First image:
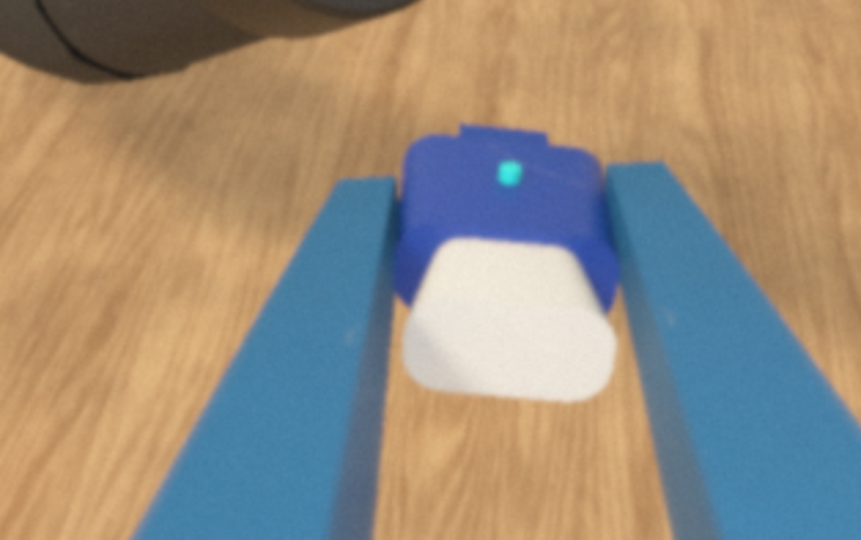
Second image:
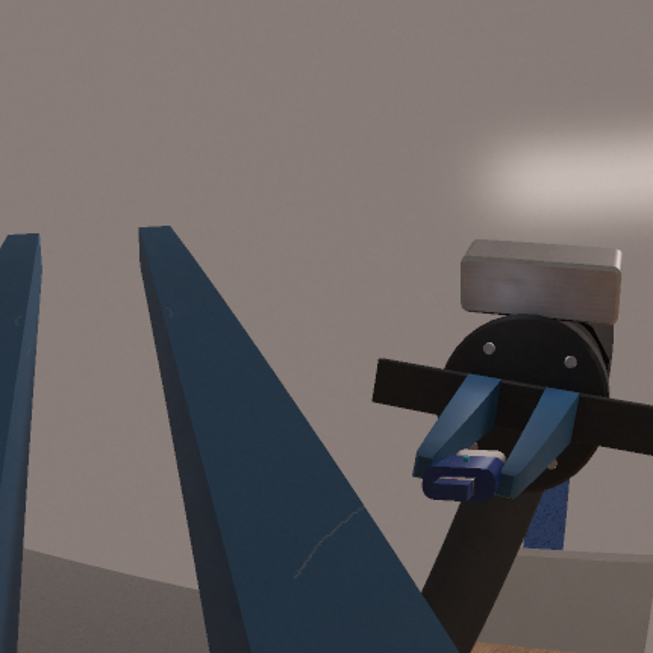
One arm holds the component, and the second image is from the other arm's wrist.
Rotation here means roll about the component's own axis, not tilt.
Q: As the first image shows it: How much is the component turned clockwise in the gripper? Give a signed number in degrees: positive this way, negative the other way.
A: 9
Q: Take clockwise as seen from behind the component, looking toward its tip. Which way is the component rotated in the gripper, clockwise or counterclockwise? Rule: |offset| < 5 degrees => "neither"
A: clockwise
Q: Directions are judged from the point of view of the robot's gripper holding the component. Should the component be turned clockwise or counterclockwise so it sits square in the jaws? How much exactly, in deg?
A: counterclockwise, 9 degrees
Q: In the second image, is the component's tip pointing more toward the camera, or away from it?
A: toward
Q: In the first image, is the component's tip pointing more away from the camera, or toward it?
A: away
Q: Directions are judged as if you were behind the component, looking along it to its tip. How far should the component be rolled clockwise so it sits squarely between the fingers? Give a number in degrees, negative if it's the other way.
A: -9
